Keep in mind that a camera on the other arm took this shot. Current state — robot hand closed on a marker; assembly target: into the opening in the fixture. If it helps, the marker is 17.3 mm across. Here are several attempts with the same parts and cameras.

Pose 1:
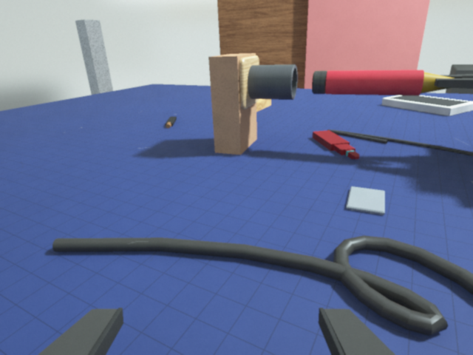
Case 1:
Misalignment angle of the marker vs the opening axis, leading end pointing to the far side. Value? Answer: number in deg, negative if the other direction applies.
0.0
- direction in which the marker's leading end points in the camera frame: [-0.94, -0.11, 0.33]
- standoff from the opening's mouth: 14.5 mm

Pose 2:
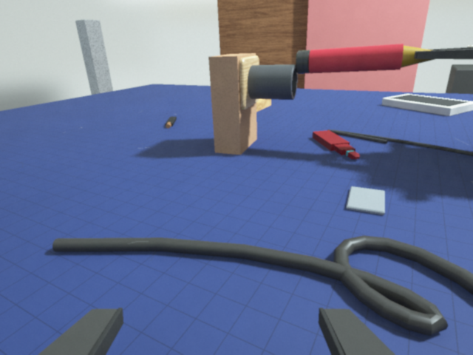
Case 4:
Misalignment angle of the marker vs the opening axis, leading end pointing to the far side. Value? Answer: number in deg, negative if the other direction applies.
1.4
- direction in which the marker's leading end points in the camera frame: [-0.93, -0.08, 0.36]
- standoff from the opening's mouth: 0.5 mm

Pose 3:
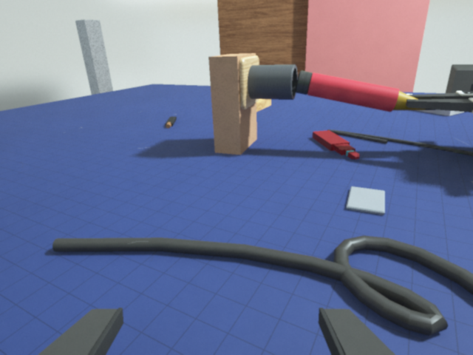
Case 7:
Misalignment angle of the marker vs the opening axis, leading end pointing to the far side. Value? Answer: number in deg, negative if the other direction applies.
-5.0
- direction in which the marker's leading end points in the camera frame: [-0.95, -0.25, 0.19]
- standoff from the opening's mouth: 2.0 mm

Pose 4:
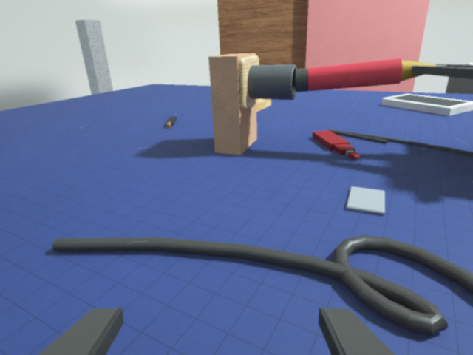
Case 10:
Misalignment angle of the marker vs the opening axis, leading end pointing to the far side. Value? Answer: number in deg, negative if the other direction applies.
-3.9
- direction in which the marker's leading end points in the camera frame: [-0.96, 0.00, 0.29]
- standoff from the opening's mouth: 1.0 mm

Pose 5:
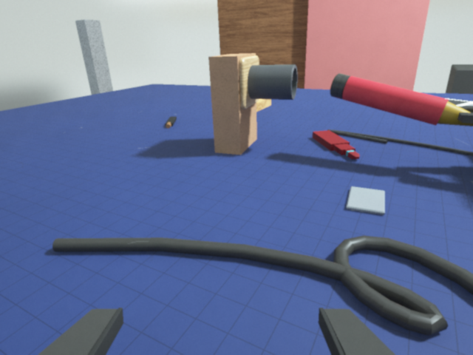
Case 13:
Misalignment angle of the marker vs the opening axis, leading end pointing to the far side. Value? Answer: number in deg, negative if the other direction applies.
13.6
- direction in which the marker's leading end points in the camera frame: [-0.81, -0.38, 0.45]
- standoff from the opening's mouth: 30.4 mm

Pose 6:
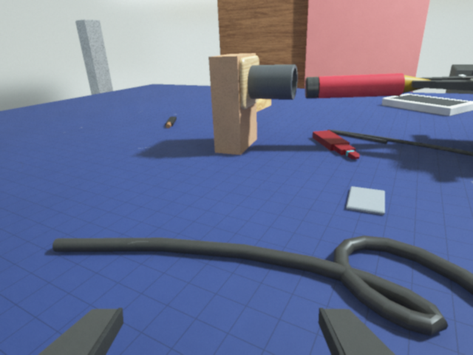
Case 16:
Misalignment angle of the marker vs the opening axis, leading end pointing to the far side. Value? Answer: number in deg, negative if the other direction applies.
-12.7
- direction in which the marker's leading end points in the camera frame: [-0.99, 0.00, 0.14]
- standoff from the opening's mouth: 7.2 mm

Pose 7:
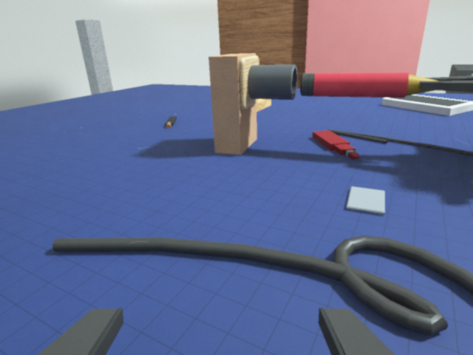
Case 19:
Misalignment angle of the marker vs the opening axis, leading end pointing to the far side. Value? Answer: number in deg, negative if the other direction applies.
0.0
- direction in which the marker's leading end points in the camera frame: [-0.94, -0.10, 0.33]
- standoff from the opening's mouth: 5.7 mm

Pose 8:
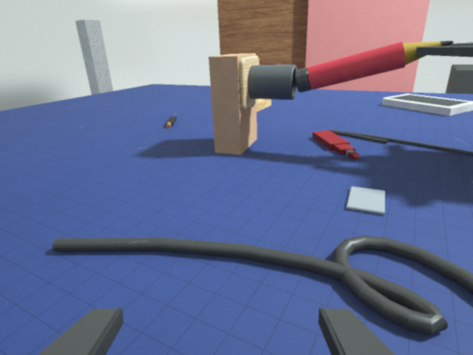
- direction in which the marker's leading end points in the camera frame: [-0.91, 0.13, 0.38]
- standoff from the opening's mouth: 2.6 mm
